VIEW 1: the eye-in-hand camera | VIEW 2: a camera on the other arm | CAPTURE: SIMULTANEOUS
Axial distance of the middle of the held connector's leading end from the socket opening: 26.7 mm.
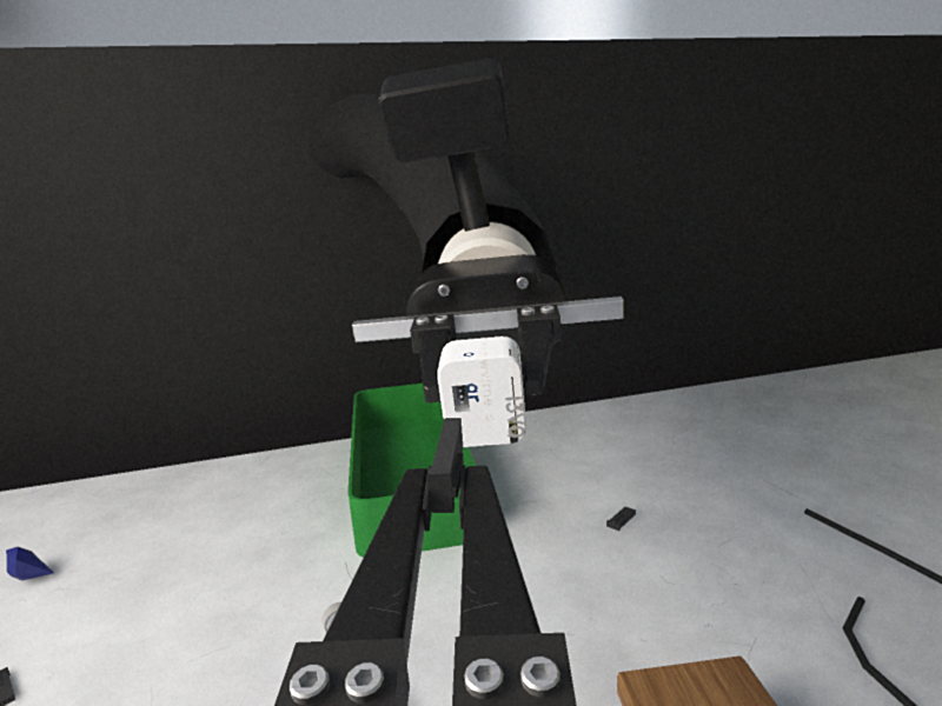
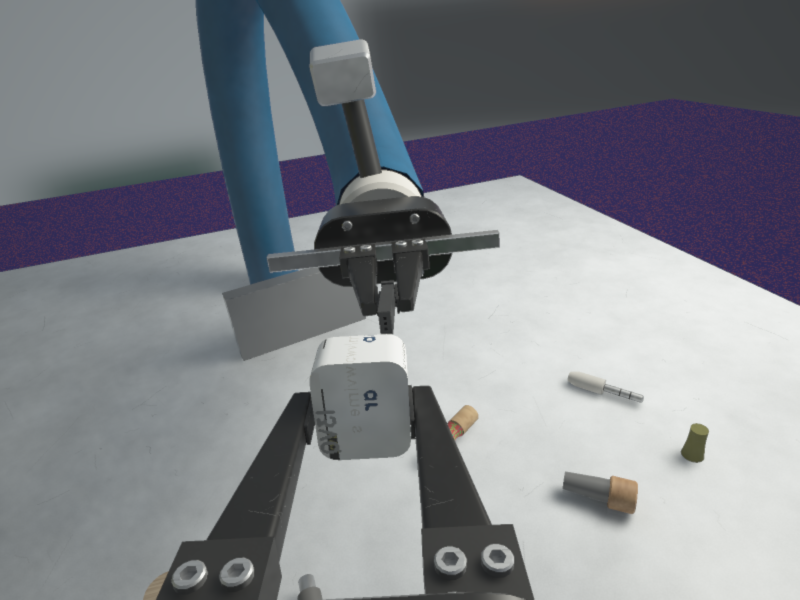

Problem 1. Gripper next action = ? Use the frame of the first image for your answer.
Tilt the held connector's rear end 2 degrees right, pivoting on its tip. Turn it 3 degrees counterclockwise, as seen from its rear end. Move the held connector 0.8 mm right and 3.4 mm away from the camera. Then push it straight in.
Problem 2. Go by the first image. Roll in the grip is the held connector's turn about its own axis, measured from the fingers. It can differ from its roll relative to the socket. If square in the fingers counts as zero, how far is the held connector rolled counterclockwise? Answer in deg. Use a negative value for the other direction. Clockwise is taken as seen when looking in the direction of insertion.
0
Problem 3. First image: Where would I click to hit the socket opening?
(461, 398)
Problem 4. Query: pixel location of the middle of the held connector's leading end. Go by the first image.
(454, 432)
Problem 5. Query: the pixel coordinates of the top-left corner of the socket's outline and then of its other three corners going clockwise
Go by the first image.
(451, 385), (467, 384), (470, 411), (455, 412)
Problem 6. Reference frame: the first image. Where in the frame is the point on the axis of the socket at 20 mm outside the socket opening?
(457, 430)
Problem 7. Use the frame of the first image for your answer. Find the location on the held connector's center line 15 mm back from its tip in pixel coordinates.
(447, 463)
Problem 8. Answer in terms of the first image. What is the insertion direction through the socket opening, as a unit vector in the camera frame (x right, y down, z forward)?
[0.04, -0.38, 0.92]
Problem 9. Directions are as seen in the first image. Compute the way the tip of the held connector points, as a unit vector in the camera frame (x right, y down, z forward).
[0.08, -0.38, 0.92]
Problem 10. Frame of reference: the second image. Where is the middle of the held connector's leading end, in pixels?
(385, 323)
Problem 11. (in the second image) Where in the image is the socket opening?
(385, 373)
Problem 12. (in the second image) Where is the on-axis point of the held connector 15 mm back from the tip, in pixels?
(387, 305)
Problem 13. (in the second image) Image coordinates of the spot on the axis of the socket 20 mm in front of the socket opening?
(386, 341)
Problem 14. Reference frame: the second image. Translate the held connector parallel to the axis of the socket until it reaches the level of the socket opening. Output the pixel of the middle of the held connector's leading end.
(385, 363)
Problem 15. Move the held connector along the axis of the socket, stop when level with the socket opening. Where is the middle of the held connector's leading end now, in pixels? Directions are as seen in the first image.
(459, 388)
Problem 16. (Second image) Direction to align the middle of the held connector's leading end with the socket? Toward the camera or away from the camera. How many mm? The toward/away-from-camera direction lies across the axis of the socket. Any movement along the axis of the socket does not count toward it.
away, 3.5 mm
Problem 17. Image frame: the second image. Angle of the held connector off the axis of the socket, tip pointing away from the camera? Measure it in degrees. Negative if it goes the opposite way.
0
